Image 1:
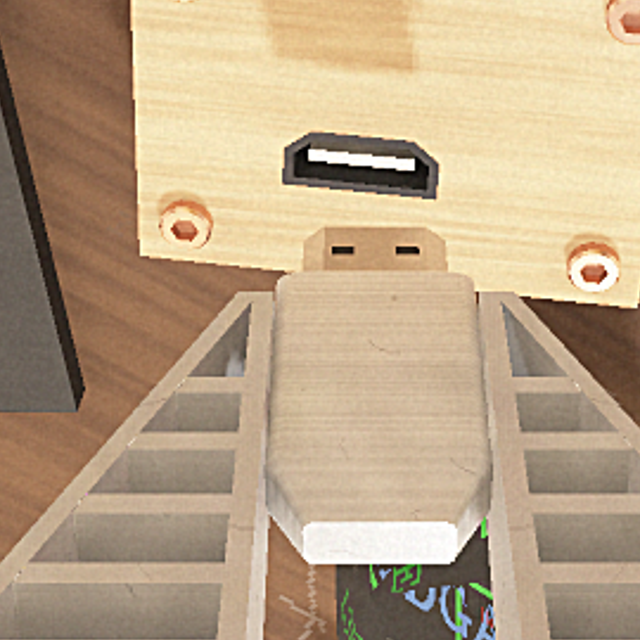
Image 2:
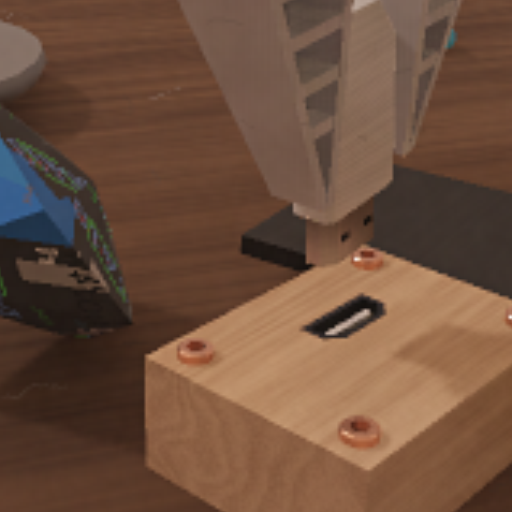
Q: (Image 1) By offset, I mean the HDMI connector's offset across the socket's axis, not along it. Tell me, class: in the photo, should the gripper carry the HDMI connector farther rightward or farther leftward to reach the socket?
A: It should carry it farther leftward.
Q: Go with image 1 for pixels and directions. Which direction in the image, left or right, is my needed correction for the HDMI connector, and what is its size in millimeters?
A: Left, 3 mm
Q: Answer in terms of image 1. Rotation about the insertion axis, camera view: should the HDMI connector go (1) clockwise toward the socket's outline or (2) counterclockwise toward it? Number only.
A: 1
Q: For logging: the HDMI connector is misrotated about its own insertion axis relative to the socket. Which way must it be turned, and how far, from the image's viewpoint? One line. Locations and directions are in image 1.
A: clockwise 3 degrees
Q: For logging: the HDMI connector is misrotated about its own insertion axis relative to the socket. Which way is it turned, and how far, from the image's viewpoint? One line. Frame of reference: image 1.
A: counterclockwise 3 degrees
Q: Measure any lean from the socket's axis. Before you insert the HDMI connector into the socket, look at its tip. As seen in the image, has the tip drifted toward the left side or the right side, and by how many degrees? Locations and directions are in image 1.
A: The left side, 6 degrees
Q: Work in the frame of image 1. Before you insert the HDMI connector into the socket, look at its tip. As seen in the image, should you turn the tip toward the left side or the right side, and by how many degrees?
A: The right side, 6 degrees
